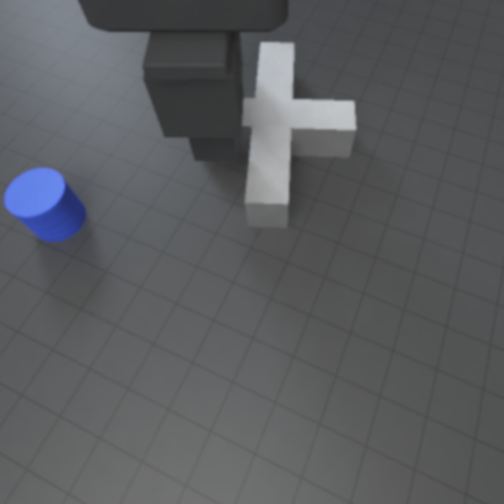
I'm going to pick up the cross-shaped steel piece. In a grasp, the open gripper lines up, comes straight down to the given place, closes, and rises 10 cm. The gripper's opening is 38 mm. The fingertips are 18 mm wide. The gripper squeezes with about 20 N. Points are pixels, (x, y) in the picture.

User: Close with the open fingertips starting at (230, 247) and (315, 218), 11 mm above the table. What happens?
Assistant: A finger catches its edge, and pushes it aside.
